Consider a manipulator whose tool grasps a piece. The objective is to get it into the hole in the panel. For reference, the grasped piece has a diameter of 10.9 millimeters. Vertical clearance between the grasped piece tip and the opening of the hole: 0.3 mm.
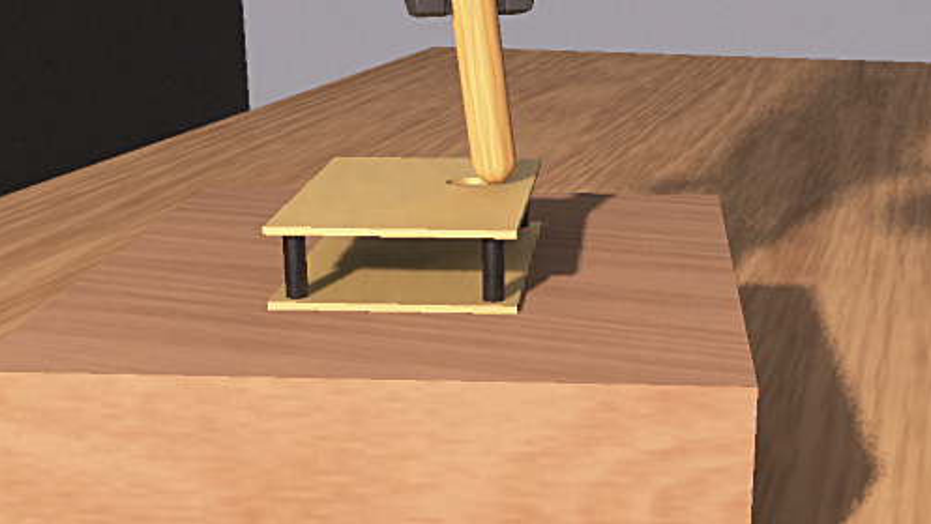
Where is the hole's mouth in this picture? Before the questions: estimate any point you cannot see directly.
(469, 181)
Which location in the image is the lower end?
(497, 182)
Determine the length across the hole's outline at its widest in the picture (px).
47
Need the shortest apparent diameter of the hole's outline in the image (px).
9
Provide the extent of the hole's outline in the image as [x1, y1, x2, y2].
[446, 177, 493, 186]
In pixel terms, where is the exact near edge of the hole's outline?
(469, 186)
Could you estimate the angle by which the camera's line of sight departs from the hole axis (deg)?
79
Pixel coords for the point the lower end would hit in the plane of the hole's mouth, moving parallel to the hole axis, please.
(497, 183)
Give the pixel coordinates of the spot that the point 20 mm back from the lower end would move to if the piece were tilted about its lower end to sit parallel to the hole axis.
(496, 99)
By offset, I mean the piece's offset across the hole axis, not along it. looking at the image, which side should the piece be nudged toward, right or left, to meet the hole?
left
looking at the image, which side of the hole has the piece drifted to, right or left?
right
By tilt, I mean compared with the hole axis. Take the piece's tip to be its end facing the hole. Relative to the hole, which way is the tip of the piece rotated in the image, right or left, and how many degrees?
Right, 7 degrees
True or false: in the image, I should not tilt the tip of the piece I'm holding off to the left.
False
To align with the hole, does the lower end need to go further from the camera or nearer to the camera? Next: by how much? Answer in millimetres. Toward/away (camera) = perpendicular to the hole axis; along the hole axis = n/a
Can't tell exactly from this view: probably between 2.0 mm nearer and 9.0 mm further. I'd look again from closer, or from another side.
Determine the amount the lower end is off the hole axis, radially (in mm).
7.2
